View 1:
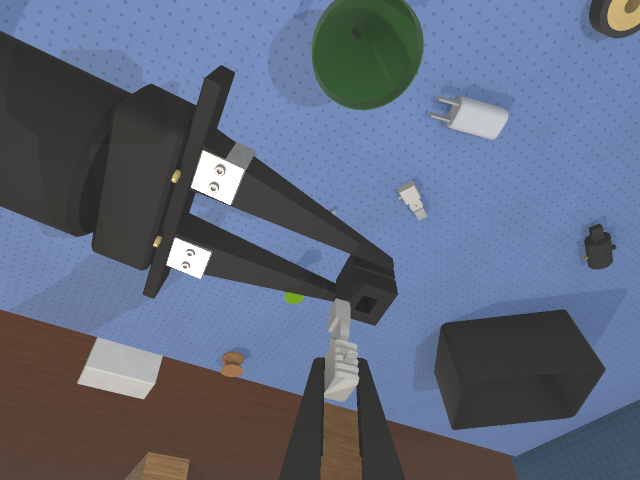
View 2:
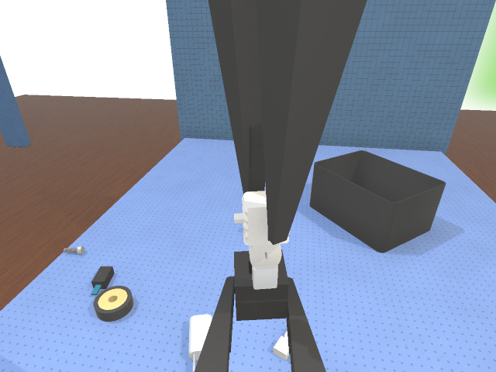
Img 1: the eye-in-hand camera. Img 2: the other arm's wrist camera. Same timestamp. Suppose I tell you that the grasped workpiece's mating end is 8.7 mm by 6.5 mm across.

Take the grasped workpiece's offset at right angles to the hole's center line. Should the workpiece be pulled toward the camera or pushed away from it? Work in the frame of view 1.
pushed
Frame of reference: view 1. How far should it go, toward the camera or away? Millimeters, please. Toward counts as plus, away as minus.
-5 mm
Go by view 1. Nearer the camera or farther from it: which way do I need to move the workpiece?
Farther from it.
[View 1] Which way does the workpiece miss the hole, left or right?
left
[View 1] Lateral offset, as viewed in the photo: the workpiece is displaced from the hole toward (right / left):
Left
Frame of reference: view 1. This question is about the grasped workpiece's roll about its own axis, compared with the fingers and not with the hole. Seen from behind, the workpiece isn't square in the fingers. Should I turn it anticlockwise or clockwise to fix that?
anticlockwise
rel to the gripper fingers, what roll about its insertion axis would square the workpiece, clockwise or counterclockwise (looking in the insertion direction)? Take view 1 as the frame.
counterclockwise
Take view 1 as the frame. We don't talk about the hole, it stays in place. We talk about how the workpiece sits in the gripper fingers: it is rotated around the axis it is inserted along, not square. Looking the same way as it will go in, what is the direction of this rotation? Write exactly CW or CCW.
CW
